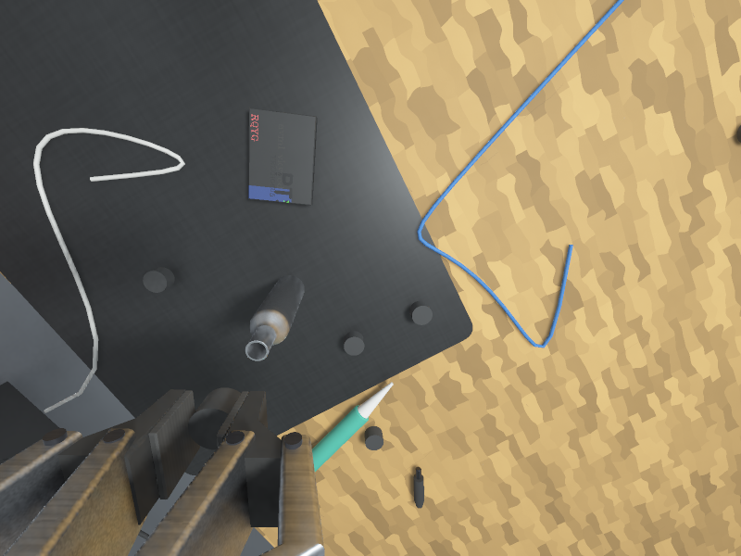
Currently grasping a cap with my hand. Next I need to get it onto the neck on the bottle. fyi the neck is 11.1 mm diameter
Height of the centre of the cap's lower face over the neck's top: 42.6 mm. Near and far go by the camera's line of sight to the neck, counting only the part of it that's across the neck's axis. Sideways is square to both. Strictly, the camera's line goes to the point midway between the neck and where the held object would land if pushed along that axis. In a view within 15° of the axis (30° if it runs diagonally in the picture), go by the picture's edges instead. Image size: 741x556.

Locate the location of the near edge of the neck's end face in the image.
(261, 342)

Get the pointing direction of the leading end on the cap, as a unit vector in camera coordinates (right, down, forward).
[-0.02, -0.27, 0.96]

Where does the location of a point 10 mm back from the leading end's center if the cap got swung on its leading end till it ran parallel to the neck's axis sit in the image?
(216, 426)

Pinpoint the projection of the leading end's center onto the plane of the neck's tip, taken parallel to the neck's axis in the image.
(257, 349)

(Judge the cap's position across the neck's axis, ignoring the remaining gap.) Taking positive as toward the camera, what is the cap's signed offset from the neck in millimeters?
+0.8 mm

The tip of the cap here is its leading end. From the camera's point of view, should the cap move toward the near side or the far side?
Toward the far side.

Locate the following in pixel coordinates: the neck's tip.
(256, 351)

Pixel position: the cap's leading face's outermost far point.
(218, 423)

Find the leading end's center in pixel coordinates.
(227, 406)

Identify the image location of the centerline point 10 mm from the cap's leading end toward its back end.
(215, 426)

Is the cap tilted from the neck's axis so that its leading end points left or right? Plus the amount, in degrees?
2.8 degrees right
